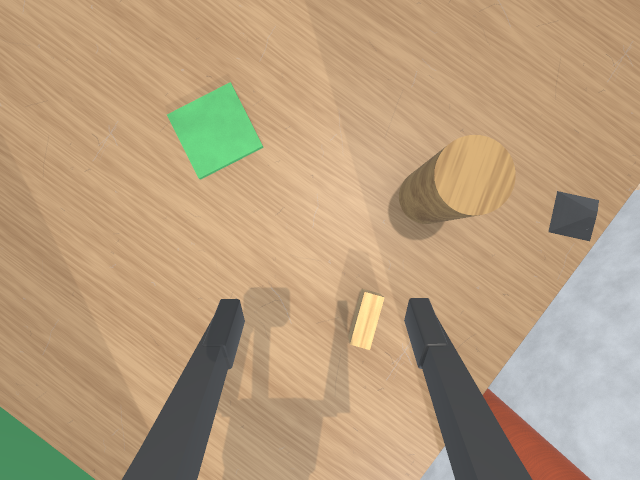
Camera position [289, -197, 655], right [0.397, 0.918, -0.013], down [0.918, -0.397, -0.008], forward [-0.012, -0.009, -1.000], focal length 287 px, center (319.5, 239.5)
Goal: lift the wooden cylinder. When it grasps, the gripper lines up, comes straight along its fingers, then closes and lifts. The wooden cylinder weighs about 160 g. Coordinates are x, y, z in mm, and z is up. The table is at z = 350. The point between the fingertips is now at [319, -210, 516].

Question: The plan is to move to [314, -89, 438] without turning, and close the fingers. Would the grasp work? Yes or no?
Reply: No
